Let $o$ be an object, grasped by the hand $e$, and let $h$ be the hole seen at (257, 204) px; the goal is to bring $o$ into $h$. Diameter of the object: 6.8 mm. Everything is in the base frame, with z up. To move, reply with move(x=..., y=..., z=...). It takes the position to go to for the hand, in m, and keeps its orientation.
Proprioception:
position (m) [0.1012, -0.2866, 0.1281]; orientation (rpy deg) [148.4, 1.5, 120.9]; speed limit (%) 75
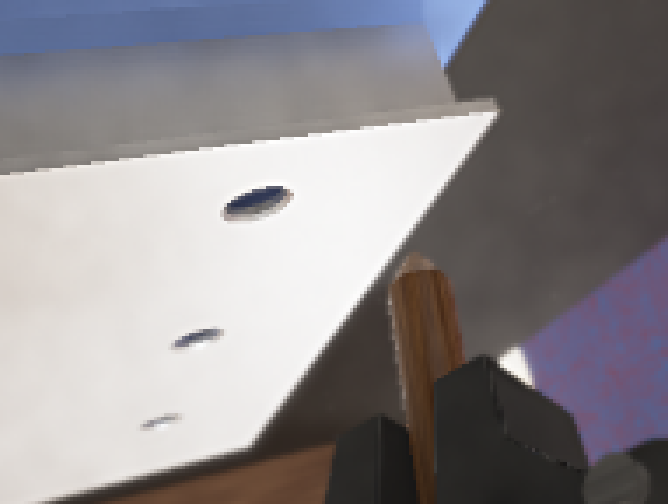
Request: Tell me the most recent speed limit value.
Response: 75%
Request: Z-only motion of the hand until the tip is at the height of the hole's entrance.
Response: move(x=0.1012, y=-0.2866, z=0.1139)
